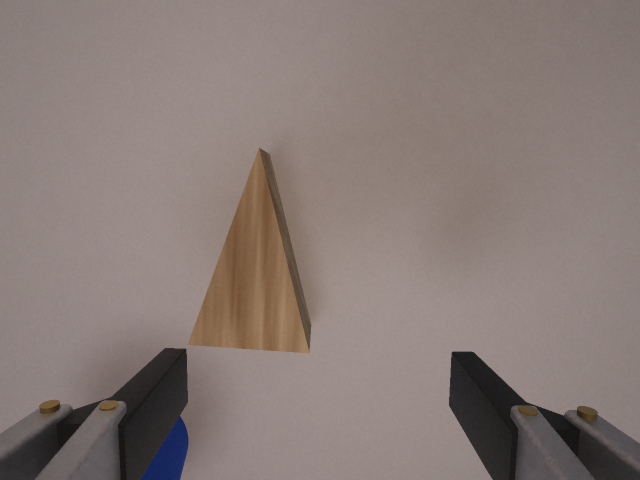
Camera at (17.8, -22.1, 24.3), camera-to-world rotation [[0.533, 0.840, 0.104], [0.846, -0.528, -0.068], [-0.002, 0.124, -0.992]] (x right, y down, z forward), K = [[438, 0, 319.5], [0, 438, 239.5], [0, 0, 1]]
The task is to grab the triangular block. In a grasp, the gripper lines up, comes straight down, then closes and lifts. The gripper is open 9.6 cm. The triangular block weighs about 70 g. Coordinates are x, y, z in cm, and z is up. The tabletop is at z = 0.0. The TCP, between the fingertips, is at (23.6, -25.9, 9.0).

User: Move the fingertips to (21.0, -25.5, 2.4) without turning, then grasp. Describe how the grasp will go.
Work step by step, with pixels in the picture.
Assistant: Open fingertips: (202, 274) and (391, 276)
Their height above the table: 2.4 cm
Way in: clear.
The fingers overlap it by 1.8 cm from their tips.
Width at the pads: 4.4 cm
Once gripped, the pads press on it about 15° from head-on.
Weight: about 70 g
Center of mass: (258, 275), 0.1 cm horizontally from the middle of where it's gripped
The pads can hold that.
Answer: It's held firmly, and lifts cleanly.
